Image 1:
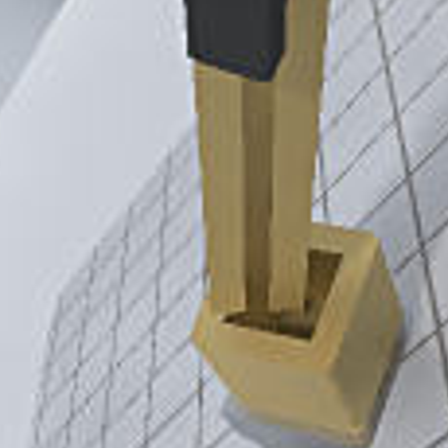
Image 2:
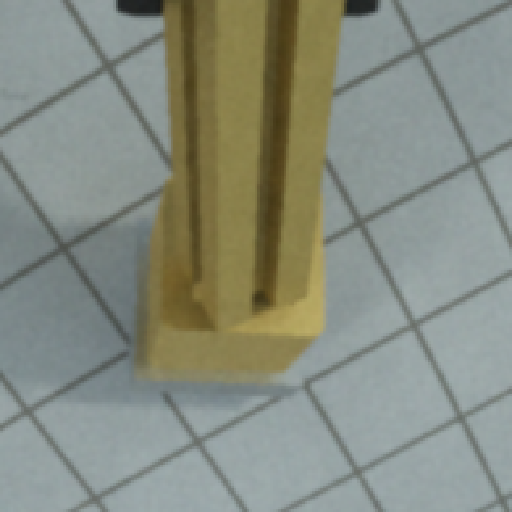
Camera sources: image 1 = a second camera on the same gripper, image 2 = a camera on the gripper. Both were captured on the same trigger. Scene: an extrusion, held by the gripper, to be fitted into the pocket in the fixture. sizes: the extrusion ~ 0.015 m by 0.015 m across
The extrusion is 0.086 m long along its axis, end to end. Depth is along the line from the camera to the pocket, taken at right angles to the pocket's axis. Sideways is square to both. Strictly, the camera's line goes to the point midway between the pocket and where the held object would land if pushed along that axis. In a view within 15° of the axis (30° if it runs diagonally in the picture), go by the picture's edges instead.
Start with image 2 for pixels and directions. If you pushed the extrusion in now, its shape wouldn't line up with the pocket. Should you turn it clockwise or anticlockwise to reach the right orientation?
Turn it clockwise.

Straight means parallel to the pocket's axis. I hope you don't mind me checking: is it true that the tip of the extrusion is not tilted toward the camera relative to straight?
No

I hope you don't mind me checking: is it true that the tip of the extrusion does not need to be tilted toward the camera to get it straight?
Yes

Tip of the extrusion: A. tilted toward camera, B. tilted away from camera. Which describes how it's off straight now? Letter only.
A

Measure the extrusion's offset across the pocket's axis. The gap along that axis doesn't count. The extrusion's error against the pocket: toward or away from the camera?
Toward

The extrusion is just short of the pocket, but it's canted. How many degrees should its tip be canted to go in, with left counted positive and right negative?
+14°

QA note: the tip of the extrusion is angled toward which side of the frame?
Right
